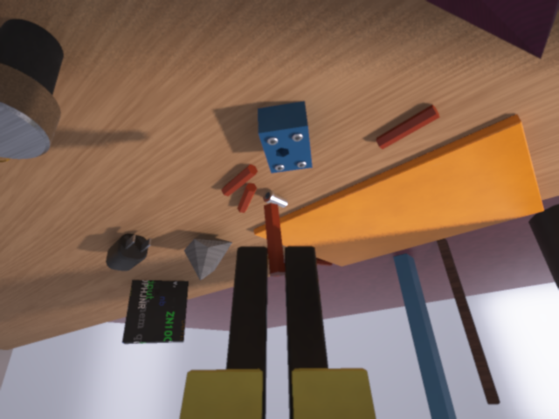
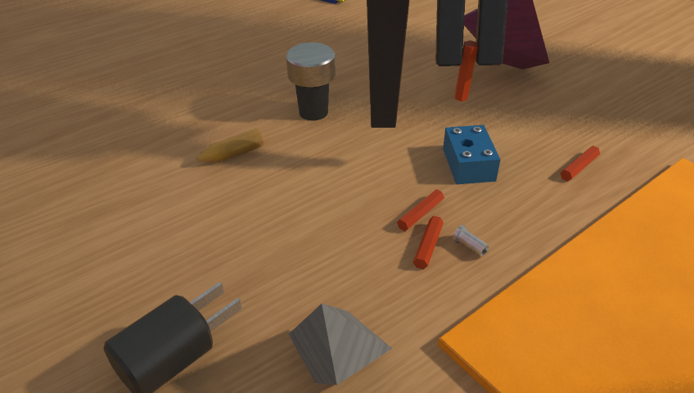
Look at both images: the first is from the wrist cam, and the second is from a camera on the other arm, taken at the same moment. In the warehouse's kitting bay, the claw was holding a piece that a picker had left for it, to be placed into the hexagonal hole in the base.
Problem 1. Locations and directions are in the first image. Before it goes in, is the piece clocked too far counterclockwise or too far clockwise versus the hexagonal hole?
clockwise

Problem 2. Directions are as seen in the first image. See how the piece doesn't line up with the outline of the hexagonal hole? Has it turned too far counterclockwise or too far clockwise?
clockwise

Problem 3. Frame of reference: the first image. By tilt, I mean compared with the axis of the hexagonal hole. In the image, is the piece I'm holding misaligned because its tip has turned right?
No

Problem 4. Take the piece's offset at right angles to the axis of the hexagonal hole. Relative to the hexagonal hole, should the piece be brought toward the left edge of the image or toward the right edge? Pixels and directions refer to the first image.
It should be brought toward the right edge.

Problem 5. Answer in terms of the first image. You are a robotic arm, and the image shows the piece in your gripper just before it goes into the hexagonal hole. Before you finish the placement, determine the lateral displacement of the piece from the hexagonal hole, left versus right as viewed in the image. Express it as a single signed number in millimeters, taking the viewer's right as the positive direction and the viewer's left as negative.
-6.9 mm
